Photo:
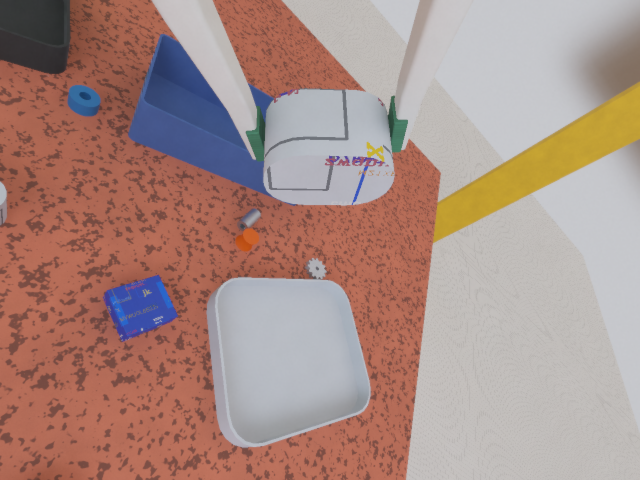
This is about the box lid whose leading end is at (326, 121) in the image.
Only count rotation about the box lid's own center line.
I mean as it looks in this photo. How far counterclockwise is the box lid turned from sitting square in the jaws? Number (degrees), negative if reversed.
-8
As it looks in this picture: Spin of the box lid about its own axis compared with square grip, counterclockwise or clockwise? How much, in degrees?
clockwise, 8 degrees
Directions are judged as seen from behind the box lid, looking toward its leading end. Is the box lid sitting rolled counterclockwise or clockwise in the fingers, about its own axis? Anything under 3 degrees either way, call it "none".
clockwise
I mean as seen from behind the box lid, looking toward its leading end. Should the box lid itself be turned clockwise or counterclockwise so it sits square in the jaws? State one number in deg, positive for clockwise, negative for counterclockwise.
-8
